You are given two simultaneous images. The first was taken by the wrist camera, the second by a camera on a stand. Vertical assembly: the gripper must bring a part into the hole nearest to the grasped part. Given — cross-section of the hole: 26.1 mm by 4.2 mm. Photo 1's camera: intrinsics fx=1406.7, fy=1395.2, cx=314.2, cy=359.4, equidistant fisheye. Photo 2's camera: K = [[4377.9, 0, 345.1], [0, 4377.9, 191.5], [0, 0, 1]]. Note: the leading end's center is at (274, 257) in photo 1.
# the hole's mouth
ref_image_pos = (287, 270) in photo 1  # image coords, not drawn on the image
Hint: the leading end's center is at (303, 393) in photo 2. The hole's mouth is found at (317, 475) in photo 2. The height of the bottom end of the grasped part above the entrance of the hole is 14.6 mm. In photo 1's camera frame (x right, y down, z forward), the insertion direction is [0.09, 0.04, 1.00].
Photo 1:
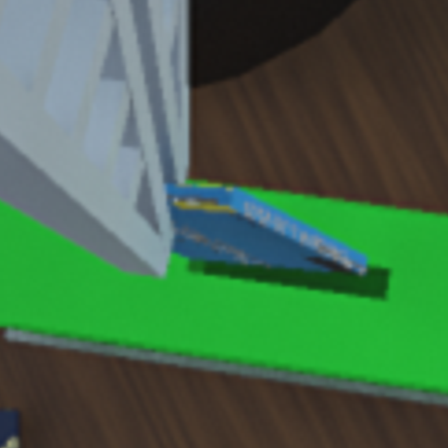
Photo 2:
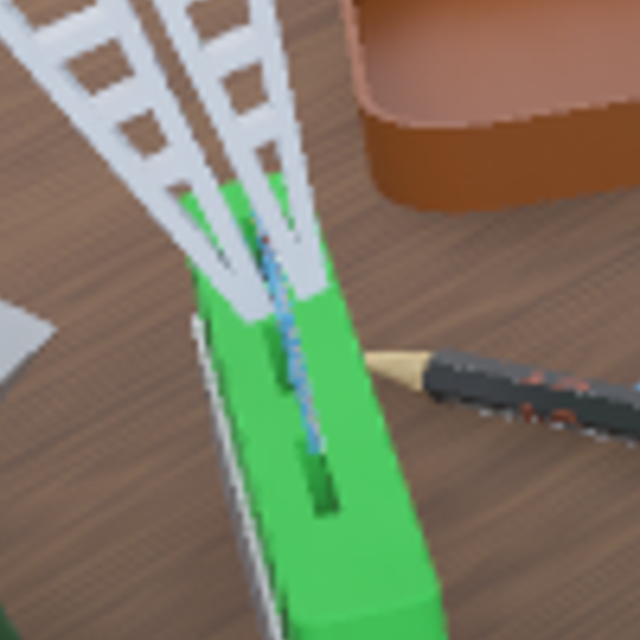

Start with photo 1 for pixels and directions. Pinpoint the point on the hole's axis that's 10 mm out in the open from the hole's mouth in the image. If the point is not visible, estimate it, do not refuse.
(279, 261)
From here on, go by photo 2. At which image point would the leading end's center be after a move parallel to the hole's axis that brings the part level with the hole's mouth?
(317, 475)
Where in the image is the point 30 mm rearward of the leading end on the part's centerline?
(273, 266)
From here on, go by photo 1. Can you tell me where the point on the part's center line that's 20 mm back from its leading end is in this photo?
(188, 218)
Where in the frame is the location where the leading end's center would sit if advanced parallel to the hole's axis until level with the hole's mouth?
(288, 270)
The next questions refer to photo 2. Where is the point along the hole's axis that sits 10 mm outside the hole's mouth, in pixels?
(307, 419)
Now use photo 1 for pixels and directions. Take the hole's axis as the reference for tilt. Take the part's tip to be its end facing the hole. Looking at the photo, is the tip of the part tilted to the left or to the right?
To the right.
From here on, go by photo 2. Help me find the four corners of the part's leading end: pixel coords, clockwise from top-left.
(282, 338), (295, 335), (325, 450), (311, 453)
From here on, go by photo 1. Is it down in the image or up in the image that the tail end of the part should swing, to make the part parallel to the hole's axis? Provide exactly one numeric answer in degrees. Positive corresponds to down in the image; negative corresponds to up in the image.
6
